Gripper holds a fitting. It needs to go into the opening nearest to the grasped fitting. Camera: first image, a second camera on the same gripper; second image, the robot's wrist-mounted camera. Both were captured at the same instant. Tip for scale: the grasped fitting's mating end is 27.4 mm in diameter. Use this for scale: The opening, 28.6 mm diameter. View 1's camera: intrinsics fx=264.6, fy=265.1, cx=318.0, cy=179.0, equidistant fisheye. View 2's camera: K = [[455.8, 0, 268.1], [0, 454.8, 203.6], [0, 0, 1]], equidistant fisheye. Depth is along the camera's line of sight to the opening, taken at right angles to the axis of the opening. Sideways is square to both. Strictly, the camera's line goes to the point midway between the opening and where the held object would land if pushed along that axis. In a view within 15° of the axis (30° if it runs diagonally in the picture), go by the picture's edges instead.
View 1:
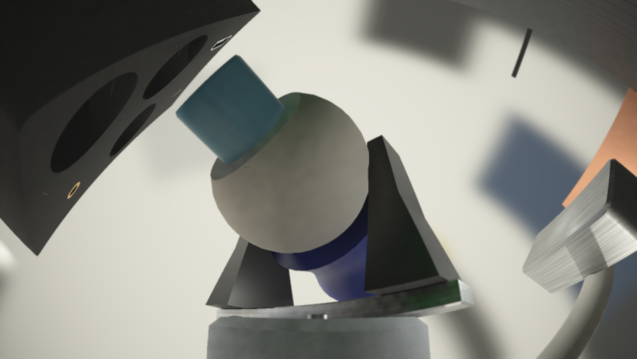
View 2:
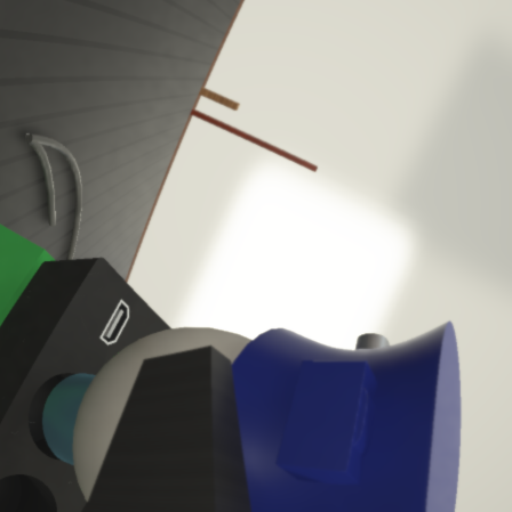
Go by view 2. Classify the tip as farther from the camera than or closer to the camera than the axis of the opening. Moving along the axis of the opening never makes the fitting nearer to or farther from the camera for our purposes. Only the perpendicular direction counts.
closer
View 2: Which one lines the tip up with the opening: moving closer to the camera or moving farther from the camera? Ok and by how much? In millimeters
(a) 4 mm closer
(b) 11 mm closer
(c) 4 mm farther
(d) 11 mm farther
c
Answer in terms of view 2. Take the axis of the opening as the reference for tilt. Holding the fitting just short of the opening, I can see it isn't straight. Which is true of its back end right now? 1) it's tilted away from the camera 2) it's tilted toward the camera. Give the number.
1
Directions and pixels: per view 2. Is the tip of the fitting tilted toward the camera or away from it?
toward
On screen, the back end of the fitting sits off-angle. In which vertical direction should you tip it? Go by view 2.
Down
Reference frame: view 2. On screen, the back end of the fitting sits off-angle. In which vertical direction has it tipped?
Up
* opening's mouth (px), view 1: (175, 67)
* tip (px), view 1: (204, 82)
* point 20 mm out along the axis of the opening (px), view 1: (216, 109)
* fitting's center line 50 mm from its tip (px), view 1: (301, 183)
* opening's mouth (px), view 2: (67, 417)
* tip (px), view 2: (78, 418)
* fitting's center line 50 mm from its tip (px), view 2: (224, 453)
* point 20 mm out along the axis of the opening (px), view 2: (107, 431)
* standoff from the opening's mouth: 11 mm
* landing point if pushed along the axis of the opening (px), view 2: (58, 411)
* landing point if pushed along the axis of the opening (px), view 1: (182, 58)
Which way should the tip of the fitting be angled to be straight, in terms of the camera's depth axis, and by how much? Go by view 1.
Away from the camera, 3°
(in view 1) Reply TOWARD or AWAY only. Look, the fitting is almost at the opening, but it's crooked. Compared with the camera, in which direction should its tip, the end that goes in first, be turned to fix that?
AWAY
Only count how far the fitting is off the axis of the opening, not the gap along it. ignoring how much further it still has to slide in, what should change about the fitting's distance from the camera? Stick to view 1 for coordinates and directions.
make it farther
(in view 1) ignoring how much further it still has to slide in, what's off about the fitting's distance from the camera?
it's too close
